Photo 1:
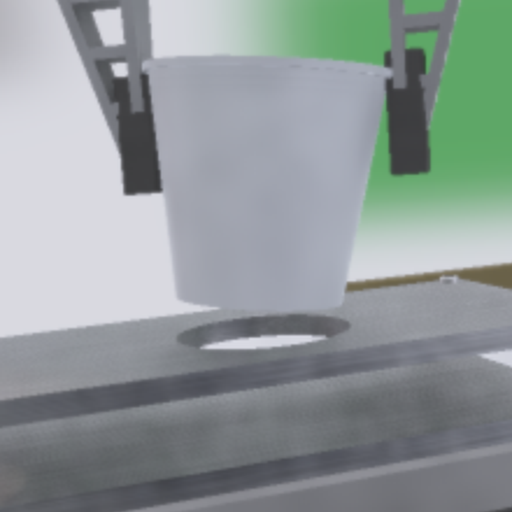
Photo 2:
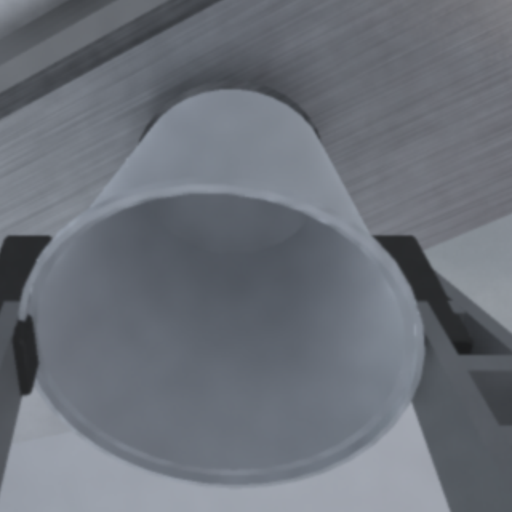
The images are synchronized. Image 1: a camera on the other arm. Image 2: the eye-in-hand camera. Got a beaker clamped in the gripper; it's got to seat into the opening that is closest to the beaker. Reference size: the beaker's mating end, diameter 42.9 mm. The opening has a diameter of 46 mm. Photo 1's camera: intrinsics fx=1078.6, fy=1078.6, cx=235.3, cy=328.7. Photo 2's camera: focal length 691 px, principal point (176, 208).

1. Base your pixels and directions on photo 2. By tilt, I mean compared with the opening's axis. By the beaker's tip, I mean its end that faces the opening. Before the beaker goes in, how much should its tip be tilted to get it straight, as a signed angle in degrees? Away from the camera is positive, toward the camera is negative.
+2°

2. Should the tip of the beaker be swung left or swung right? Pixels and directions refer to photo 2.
It should be swung left.

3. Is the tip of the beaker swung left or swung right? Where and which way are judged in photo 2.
It's swung right.

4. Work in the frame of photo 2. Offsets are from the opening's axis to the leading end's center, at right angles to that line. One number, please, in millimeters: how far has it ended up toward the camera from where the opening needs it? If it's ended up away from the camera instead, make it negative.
+2.8 mm

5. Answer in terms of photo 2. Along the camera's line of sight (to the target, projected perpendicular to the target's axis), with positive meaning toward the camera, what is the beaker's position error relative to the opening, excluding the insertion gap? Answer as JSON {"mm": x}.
{"mm": 2.8}

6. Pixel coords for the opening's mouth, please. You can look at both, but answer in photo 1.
(262, 330)

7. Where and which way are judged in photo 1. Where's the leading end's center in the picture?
(258, 299)

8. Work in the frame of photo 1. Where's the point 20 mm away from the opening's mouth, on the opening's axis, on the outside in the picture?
(256, 254)

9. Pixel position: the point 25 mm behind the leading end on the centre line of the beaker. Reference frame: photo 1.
(262, 202)

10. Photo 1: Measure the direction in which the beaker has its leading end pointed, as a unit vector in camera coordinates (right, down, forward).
[-0.04, 0.99, 0.15]

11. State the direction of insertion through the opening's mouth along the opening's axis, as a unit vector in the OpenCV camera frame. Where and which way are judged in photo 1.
[0.08, 0.98, 0.18]

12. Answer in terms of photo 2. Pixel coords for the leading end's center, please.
(231, 178)

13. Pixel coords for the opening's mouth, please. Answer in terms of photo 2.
(228, 172)

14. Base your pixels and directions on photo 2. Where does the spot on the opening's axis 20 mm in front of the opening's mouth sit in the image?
(235, 213)

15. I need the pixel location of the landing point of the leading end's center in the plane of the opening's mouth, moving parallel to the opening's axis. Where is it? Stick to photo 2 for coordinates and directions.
(228, 161)

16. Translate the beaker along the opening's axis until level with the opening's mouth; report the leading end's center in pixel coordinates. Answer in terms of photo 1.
(261, 332)

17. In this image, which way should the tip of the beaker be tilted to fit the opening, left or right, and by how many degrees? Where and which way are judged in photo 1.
Right, 7 degrees

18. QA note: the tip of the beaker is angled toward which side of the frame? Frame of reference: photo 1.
Left

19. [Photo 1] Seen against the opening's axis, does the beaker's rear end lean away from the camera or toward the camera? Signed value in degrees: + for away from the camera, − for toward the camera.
2

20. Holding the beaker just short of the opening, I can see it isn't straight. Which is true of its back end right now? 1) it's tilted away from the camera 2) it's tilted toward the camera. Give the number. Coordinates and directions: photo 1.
1
